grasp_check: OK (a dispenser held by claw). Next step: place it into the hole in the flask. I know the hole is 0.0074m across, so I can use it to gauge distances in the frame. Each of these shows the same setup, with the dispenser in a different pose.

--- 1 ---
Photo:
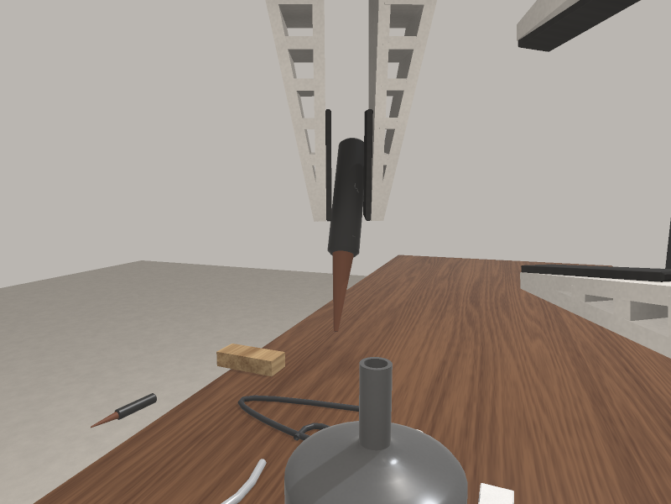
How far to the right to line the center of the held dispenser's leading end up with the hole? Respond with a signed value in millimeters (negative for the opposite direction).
12.2
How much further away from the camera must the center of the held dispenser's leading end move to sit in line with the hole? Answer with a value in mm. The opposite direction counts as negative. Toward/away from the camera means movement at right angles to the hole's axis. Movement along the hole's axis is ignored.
1.1
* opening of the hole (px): (375, 363)
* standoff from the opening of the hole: 10.2 mm

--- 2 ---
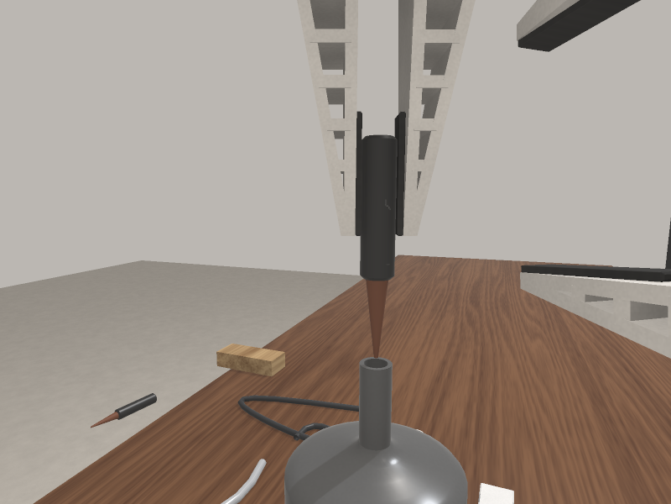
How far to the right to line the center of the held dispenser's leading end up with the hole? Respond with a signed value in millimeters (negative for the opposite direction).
0.0
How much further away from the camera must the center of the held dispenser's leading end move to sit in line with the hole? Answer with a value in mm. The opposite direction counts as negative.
0.0
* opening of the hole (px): (375, 363)
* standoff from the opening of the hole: 1.9 mm

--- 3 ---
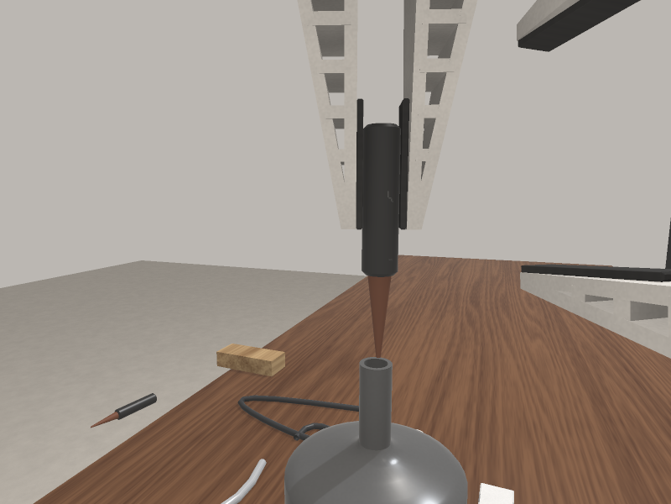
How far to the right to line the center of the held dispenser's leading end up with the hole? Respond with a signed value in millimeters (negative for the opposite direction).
-0.7
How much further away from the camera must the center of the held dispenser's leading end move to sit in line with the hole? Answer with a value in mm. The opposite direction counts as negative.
5.5
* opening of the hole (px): (375, 363)
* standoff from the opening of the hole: 4.2 mm
